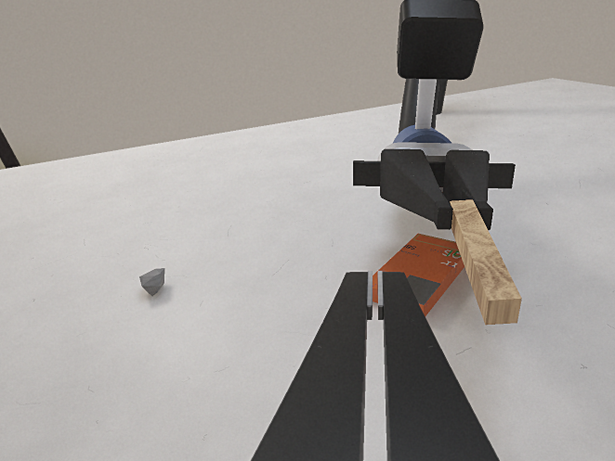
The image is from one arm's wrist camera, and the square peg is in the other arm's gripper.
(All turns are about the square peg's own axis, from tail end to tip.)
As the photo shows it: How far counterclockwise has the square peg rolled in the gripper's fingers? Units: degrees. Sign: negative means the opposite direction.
5
